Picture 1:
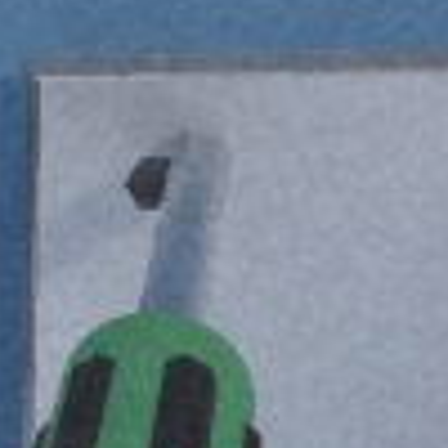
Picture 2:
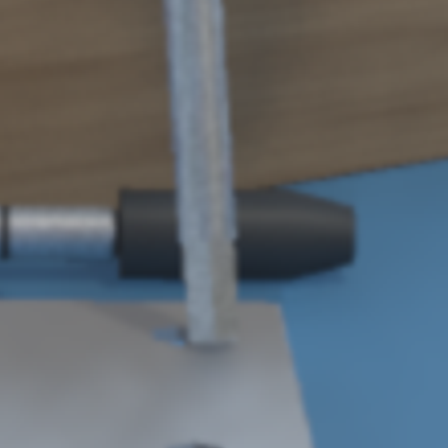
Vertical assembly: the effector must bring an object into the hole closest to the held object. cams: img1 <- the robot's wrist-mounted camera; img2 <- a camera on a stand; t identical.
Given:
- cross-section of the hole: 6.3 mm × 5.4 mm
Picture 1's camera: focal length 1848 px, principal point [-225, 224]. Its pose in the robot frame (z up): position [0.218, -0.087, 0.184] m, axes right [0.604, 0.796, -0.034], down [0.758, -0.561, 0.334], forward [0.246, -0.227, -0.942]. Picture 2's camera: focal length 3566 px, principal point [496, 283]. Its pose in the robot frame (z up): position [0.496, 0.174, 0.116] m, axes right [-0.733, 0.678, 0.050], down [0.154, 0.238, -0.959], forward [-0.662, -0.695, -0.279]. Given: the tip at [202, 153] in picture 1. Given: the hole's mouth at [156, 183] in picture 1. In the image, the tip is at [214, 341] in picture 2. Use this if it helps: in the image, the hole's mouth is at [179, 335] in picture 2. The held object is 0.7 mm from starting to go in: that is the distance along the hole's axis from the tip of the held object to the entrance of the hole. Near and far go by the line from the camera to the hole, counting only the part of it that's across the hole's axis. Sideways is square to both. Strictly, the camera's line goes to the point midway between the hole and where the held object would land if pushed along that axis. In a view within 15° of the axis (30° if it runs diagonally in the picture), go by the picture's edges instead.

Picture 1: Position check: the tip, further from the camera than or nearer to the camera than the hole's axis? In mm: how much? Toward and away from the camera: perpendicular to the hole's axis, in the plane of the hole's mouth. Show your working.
Picture 1: tip at [202, 153], hole at [156, 183]
Picture 2: tip at [214, 341], hole at [179, 335]
Let g be the gap along the axis, d the offset away from picture 1's camera, and s the offset to the right in picture 1
s ≈ 5.3 mm
In picture 1 it looks -0.7 mm out along the axis: 0.35 g + 0.94 d - 0.04 s = -0.7
In picture 2 it looks -0.5 mm out along the axis: 0.96 g - 0.16 d - 0.25 s = -0.5
Solving: g = 0.7 mm, d = -0.8 mm
Final answer: Nearer, 0.8 mm
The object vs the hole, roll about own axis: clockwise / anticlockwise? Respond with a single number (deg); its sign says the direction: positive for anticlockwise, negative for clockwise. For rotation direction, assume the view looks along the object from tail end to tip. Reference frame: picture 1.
-1
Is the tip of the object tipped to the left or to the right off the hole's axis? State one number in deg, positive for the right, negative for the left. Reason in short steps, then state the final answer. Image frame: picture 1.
Tip at [202, 153]
50 mm back along its center line: [156, 402]
If it were straight, that would be at [329, 359]
The difference has a component of 173.1 px to the left
At about 13.94 px/mm, that's 173.1 / 13.94 = 12.4 mm
Its tail end leans asin(12.4 / 50) = 14° that way, so its tip points to the right
Final answer: 14
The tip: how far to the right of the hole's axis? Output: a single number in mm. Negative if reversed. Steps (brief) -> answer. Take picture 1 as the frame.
Tip at [202, 153], hole at [156, 183]
Gap along the axis ≈ 0.7 mm
Pushed straight in, it lands at [201, 150]
Its miss has a component of 55.5 px to the right
Scale that way ≈ 10.4 px/mm
Offset = 55.5 / 10.4 = 5.3 mm
Final answer: 5.3
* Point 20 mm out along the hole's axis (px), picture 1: [192, 254]
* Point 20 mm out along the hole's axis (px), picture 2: [184, 140]
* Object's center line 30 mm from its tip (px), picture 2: [194, 37]
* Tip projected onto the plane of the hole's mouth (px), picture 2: [214, 348]
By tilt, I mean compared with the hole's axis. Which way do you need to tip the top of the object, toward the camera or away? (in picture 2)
toward
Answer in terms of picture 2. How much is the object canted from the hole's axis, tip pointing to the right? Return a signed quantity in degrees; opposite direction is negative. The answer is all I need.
5
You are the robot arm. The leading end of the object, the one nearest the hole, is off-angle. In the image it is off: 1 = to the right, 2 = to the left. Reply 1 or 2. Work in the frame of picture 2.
1
